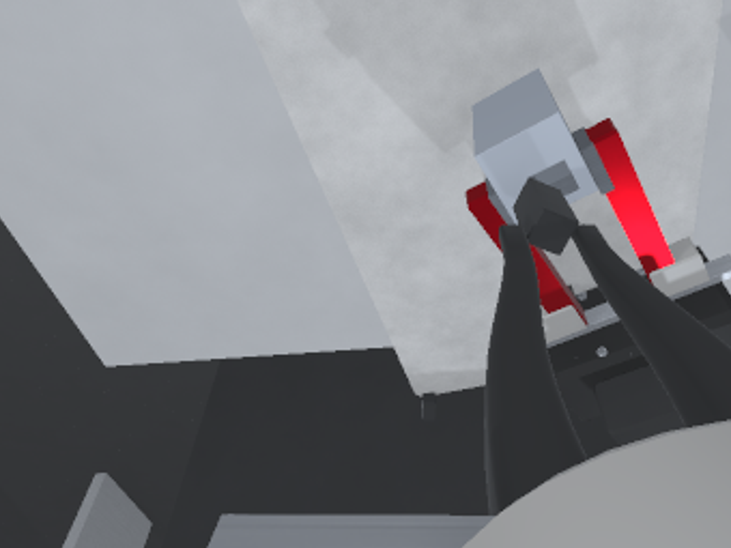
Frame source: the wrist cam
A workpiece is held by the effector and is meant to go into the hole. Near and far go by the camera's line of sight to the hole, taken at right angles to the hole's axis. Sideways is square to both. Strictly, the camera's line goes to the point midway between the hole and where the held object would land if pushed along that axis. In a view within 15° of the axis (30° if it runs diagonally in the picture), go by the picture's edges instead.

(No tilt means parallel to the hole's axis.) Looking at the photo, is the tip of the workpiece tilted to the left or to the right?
To the left.
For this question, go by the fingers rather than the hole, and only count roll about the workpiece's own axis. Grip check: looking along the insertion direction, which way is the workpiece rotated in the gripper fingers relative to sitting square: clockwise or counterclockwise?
Clockwise
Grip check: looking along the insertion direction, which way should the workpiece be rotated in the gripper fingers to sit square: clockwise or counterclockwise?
Counterclockwise
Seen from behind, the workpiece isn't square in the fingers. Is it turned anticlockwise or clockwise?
clockwise
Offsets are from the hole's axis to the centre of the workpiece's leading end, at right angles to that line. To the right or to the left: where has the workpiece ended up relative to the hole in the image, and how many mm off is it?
To the left, 8.1 mm
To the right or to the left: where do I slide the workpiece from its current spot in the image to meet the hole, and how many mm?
To the right, 8.1 mm
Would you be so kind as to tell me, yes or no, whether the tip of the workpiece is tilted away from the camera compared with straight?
Yes
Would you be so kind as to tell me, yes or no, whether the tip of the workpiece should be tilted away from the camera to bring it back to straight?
No
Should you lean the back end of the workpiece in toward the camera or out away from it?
away
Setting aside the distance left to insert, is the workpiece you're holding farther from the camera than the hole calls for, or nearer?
Farther
